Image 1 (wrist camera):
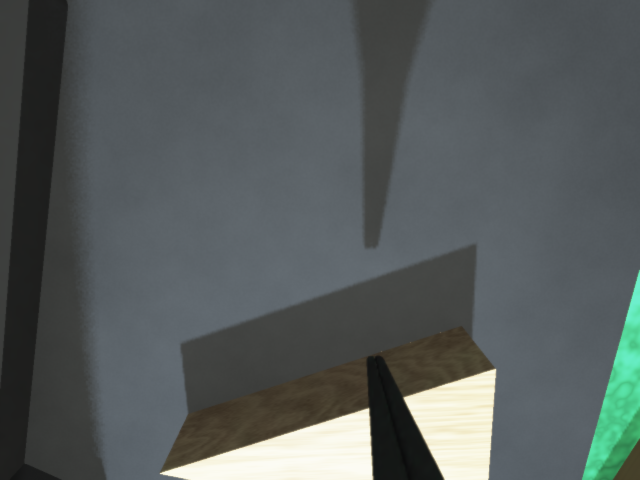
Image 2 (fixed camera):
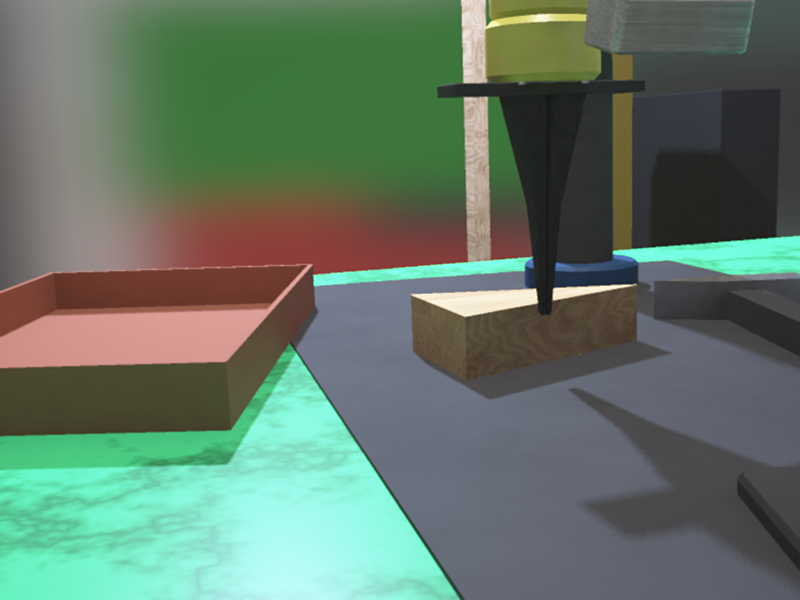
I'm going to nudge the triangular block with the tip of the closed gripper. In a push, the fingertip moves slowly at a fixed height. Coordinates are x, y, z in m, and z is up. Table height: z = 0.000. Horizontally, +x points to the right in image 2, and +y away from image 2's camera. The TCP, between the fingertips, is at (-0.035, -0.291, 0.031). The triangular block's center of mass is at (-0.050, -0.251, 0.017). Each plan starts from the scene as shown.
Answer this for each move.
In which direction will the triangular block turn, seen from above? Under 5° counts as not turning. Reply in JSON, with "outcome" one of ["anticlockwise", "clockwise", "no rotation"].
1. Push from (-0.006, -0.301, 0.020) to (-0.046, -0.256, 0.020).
{"outcome": "no rotation"}
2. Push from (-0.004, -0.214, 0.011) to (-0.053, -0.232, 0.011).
{"outcome": "no rotation"}
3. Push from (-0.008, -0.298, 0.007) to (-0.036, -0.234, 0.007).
{"outcome": "anticlockwise"}
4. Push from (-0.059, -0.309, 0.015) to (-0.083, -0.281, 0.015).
{"outcome": "clockwise"}
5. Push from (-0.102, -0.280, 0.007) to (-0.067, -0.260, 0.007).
{"outcome": "no rotation"}
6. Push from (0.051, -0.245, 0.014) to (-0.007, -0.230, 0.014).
{"outcome": "anticlockwise"}
